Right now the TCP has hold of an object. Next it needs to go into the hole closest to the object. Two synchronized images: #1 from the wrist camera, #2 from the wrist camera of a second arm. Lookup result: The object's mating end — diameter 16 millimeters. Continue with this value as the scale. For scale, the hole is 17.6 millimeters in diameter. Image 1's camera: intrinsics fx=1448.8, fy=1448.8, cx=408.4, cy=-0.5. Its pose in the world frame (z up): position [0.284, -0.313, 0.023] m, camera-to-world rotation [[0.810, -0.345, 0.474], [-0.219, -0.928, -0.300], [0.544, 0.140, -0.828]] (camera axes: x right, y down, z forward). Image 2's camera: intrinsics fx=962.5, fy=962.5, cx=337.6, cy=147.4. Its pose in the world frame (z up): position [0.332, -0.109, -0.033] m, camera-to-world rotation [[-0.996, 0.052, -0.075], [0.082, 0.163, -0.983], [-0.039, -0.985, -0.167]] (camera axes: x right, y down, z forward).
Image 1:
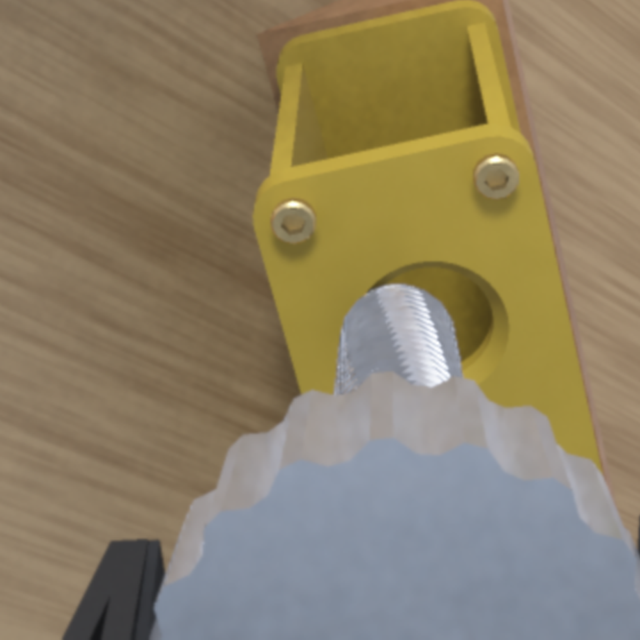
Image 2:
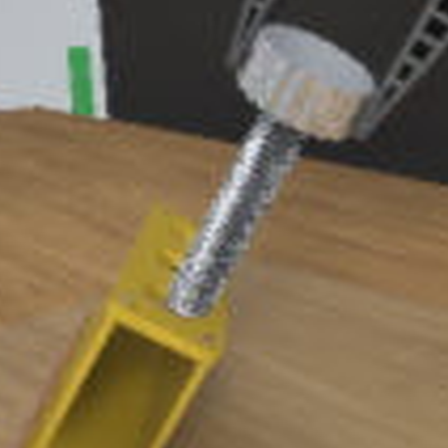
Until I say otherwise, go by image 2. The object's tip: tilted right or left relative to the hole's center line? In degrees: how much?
1° right
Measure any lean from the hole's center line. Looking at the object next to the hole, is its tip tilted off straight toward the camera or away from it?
Its tip is tilted off away from the camera.
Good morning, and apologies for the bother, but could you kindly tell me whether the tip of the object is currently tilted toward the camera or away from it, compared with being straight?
Away
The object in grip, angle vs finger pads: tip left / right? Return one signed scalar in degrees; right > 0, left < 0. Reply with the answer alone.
0
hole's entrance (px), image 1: (431, 331)
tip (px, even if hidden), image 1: (397, 339)
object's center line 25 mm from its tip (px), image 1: (399, 396)
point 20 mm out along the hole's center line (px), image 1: (438, 414)
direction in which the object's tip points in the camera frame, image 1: [-0.02, -0.04, 1.00]
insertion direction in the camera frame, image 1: [-0.03, -0.30, 0.95]
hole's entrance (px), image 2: (172, 301)
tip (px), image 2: (187, 303)
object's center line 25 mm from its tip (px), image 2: (219, 244)
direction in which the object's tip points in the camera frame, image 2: [-0.46, 0.81, 0.36]
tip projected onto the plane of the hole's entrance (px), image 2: (184, 308)
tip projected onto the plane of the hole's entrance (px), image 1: (396, 331)
